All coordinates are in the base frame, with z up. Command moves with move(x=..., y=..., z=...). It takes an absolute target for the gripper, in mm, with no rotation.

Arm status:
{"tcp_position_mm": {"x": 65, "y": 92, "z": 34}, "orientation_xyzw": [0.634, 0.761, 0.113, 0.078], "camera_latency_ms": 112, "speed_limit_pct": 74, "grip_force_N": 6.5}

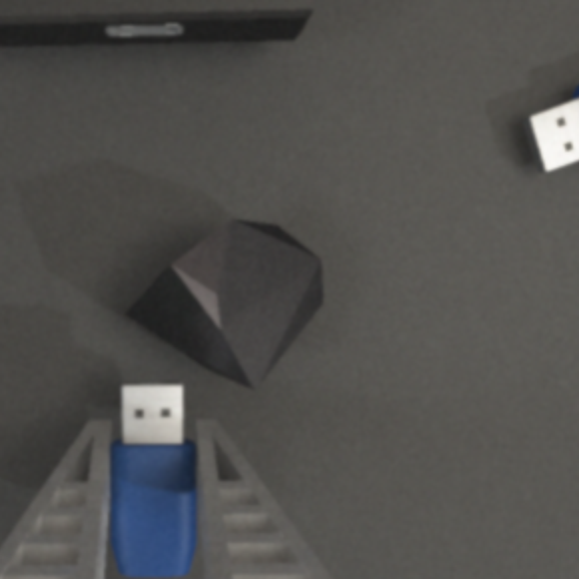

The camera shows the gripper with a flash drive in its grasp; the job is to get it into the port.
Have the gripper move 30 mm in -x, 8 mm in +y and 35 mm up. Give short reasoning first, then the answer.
Now at {"x": 65, "y": 92, "z": 34}
Move by {"x": -30, "y": 8, "z": 35}
x: 65 - 30 = 35
y: 92 + 8 = 100
z: 34 + 35 = 69
So: move(x=35, y=100, z=69)
